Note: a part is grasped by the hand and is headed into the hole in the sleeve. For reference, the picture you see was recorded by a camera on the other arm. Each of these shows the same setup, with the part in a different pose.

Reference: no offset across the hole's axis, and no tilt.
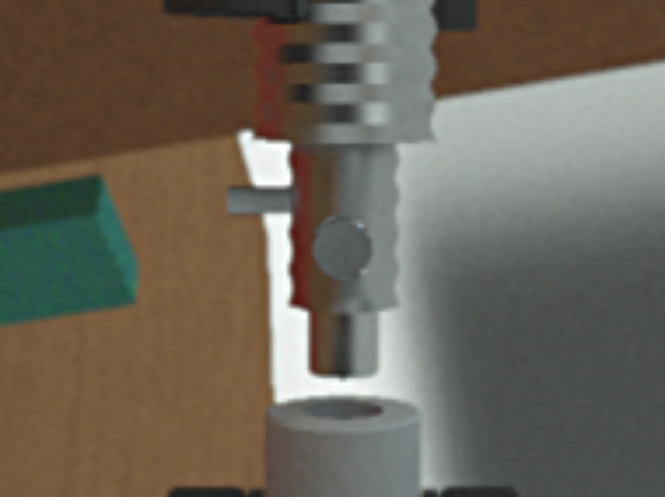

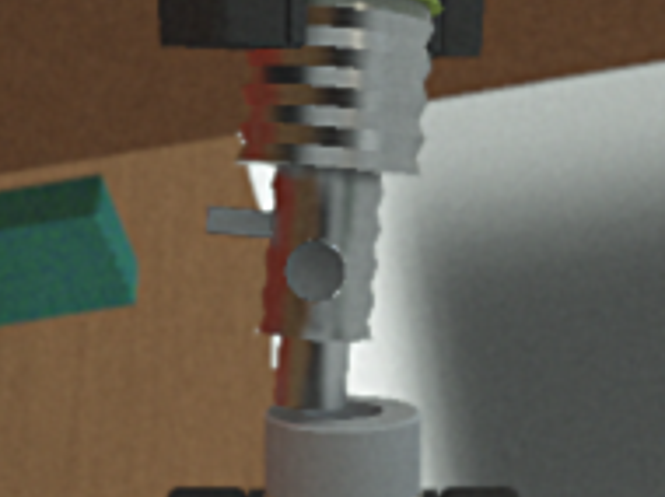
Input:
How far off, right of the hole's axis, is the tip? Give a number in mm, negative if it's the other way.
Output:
-3.4

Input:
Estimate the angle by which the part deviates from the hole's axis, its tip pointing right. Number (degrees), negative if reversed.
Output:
-5

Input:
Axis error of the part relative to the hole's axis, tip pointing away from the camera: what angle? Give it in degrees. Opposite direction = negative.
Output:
-5

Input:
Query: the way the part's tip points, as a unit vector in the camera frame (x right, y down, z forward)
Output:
[-0.08, 1.00, 0.02]

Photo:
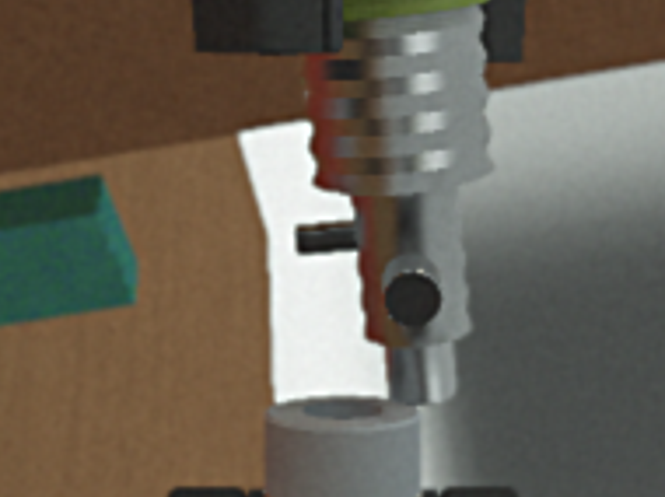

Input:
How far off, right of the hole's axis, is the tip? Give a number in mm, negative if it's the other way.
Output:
8.1

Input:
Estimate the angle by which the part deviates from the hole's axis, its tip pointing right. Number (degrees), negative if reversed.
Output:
5

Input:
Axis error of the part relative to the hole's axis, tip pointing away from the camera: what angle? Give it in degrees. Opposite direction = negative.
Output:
9

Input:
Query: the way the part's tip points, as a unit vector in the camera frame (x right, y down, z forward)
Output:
[0.10, 0.96, 0.25]

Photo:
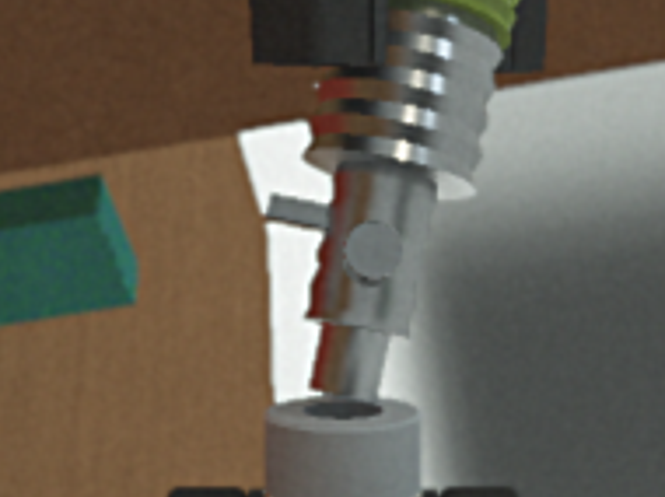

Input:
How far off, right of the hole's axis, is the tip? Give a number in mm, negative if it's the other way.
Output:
-0.1

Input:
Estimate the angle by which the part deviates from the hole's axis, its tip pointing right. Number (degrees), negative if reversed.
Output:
-12

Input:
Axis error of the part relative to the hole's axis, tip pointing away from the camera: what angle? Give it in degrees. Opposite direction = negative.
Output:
-14

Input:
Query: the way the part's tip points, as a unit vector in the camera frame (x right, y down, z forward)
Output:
[-0.20, 0.97, -0.15]

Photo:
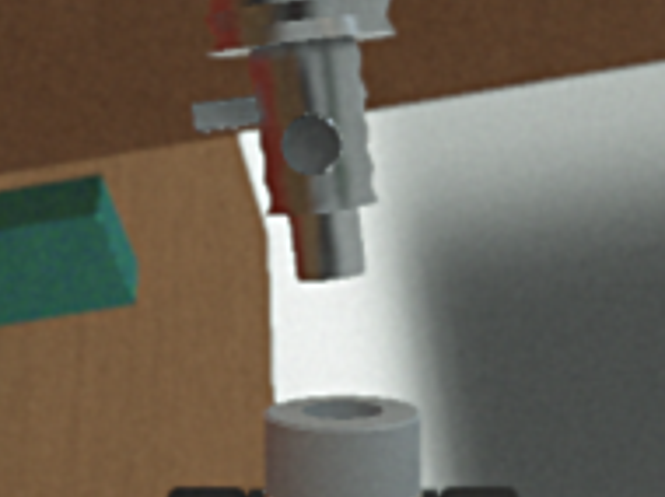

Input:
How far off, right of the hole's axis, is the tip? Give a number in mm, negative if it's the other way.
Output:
-1.2

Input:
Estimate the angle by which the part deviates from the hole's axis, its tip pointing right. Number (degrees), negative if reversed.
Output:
7

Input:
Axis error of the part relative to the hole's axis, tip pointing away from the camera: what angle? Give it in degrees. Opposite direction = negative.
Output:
0

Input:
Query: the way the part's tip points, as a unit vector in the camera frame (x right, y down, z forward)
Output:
[0.12, 0.99, 0.10]
